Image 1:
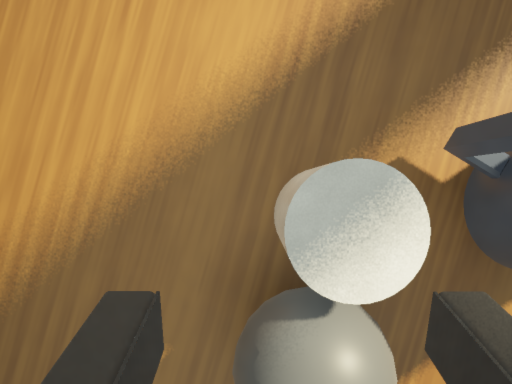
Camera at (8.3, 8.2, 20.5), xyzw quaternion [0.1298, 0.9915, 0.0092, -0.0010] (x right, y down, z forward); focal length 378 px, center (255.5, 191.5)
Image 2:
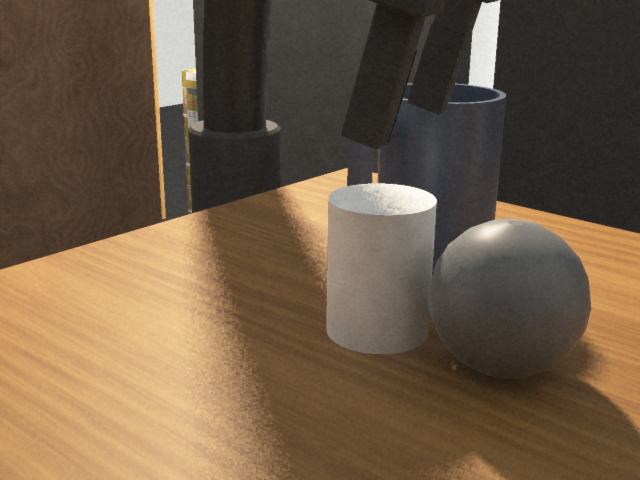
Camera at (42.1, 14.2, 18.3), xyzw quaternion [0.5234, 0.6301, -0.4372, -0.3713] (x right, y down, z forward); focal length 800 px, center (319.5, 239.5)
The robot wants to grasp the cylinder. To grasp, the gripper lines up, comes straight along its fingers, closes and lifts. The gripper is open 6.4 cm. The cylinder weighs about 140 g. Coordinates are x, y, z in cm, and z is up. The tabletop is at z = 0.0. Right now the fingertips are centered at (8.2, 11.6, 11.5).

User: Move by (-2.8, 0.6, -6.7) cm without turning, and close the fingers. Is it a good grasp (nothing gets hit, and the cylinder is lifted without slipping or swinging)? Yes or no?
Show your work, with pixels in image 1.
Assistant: Open fingertips: (270, 258) and (423, 258)
Their height above the table: 4.7 cm
Way in: clear.
The fingers overlap it by 2.6 cm from their tips.
Width at the pads: 5.0 cm
Once gripped, the pads press on it about 15° from head-on.
Weight: about 140 g
Center of mass: (336, 222)
The pads can hold that.
Answer: Yes
